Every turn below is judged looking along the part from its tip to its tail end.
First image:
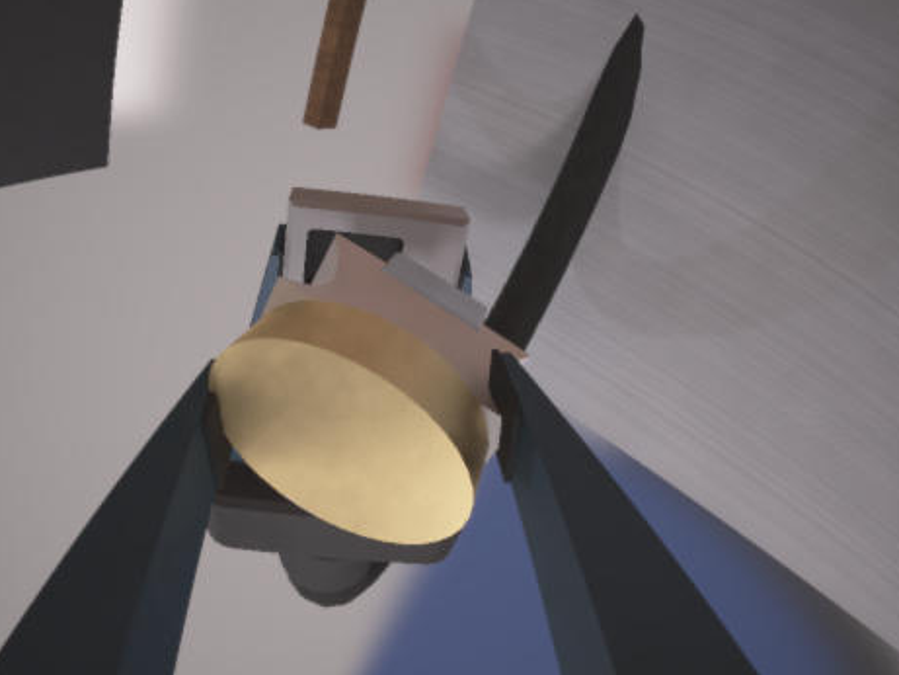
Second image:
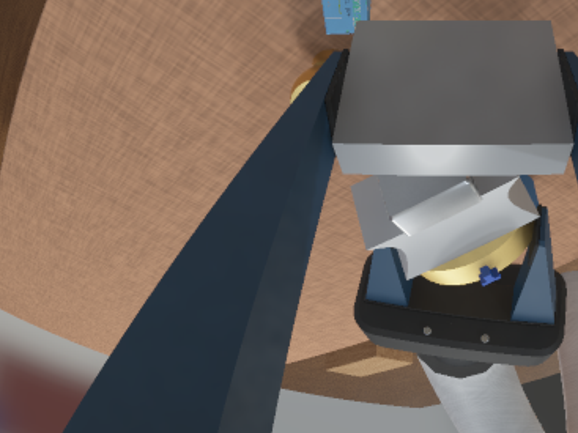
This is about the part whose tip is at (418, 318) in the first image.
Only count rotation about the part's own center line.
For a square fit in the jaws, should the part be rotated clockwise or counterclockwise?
Clockwise
